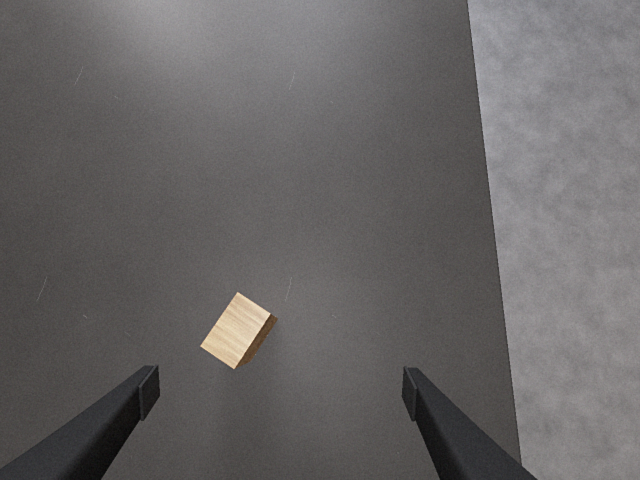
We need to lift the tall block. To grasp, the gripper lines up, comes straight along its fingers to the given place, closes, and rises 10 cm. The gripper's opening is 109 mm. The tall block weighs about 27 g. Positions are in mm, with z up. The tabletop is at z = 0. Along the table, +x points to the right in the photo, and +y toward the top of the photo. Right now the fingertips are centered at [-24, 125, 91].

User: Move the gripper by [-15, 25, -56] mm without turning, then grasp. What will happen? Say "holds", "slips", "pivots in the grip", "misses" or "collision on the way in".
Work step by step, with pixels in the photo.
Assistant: Open fingertips: [171, 325] and [352, 327]
Their height above the table: 35 mm
Way in: clear.
The fingers overlap it by 33 mm from their tips.
Width at the pads: 29 mm
Once gripped, the pads press on it head-on.
Weight: about 27 g
Center of mass: [244, 330]
The pads can hold that.
Answer: holds

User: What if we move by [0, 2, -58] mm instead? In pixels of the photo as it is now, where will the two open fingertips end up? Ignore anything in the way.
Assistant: [195, 365] and [378, 366]

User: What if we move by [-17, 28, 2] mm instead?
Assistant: [127, 314] and [365, 317]

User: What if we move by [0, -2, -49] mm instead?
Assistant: [191, 374] and [382, 375]

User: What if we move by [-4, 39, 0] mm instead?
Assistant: [158, 291] and [389, 294]
